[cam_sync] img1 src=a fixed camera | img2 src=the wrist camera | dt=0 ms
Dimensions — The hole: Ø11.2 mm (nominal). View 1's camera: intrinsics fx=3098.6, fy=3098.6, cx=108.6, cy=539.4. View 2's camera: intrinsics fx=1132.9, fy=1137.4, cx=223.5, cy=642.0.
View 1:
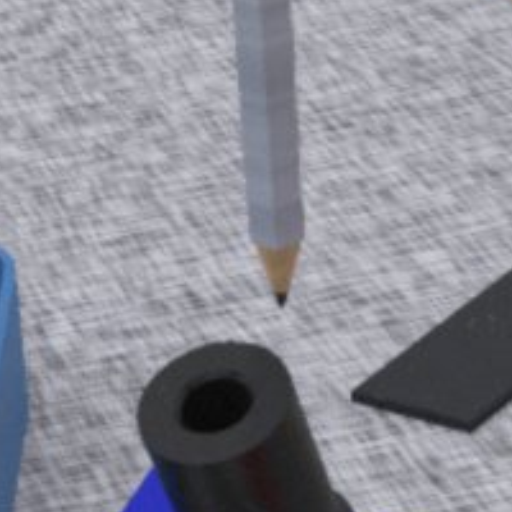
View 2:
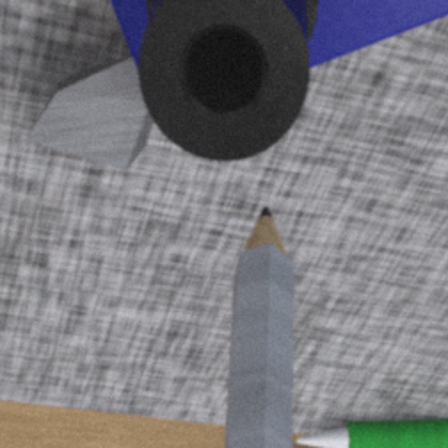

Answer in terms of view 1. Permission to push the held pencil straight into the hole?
Not yet. Swing the held pencil's back end 13° left and 6° toward the camera, pivoting on its leading end. Shift the held pencil 15.0 mm left and 13.8 mm toward the camera. Then push it straight in.
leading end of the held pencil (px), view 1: [282, 305]
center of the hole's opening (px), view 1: [213, 401]
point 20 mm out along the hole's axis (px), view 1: [178, 312]
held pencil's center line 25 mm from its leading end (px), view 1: [273, 171]
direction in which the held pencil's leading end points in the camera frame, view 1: [0.09, 0.75, 0.66]
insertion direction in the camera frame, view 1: [0.29, 0.62, 0.73]
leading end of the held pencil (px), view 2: [265, 209]
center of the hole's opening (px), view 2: [223, 73]
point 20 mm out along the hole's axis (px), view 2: [218, 123]
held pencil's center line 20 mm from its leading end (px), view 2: [262, 297]
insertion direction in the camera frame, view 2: [0.04, -0.68, 0.73]
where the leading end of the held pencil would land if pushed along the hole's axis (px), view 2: [265, 208]
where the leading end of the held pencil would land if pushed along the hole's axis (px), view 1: [282, 306]
